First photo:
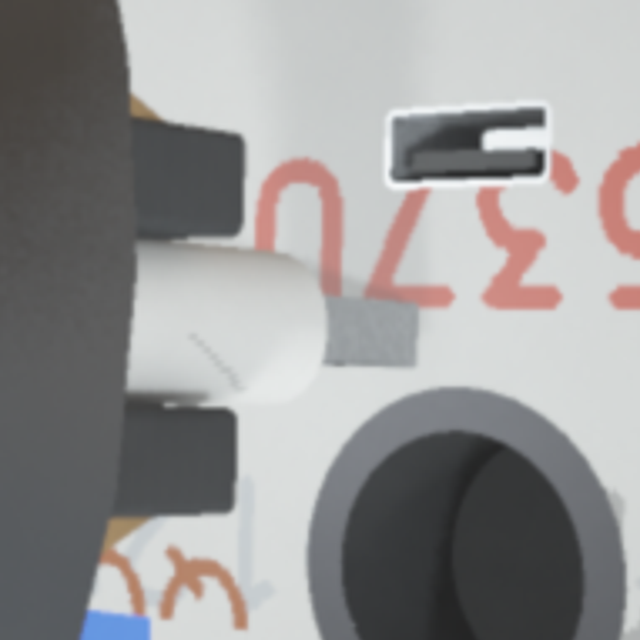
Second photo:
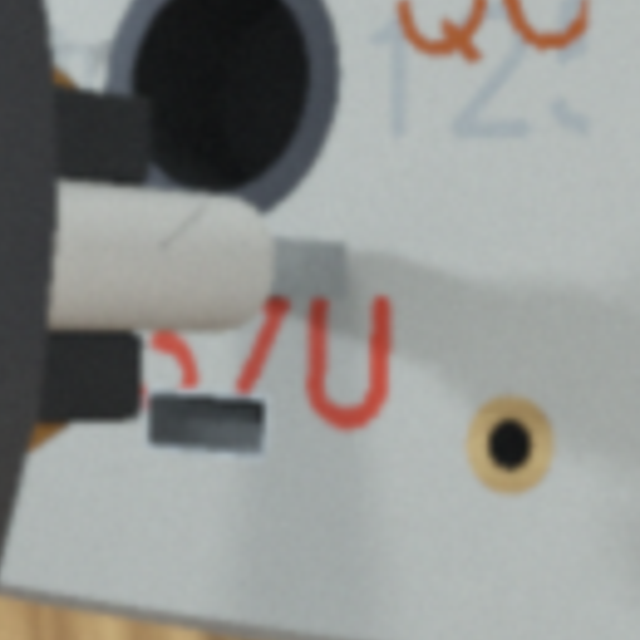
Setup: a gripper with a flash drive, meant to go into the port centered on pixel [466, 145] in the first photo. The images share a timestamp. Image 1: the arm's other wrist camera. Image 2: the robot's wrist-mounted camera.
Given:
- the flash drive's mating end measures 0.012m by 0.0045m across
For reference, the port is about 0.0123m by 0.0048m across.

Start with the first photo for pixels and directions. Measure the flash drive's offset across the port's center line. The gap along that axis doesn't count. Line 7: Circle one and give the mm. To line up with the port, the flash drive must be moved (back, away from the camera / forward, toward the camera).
Forward, toward the camera, 7.2 mm

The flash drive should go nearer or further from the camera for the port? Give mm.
Nearer, 7.2 mm.

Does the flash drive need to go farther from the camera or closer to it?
Closer to the camera, by 7.2 mm.

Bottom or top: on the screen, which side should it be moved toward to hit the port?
top
